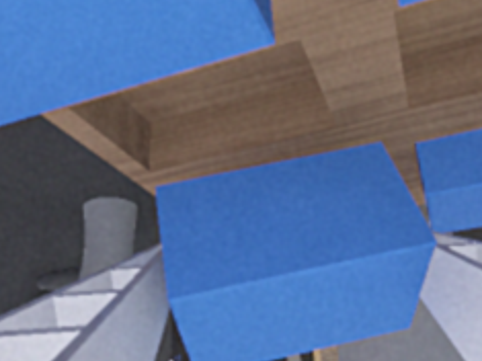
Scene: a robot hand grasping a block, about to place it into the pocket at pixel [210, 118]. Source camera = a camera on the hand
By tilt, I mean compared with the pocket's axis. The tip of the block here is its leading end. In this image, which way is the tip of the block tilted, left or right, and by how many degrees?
Left, 8.4 degrees
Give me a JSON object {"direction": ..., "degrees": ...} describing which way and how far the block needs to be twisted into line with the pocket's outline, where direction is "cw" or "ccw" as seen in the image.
{"direction": "ccw", "degrees": 18.5}
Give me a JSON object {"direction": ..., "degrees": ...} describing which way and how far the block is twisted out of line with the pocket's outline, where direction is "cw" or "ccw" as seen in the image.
{"direction": "cw", "degrees": 18.5}
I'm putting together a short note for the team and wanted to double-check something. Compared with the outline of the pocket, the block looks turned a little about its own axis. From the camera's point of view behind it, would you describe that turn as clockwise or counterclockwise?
Clockwise
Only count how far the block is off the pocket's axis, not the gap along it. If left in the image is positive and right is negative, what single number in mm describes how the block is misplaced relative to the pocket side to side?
-14.1 mm
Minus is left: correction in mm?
-14.1 mm
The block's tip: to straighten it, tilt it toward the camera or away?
Toward, by 19.2°.
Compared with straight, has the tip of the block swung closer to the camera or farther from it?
farther
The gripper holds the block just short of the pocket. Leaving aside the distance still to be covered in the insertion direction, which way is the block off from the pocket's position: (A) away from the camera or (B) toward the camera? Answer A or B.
A
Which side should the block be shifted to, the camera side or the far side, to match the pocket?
The camera side, 16.8 mm.
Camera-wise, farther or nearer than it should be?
Farther
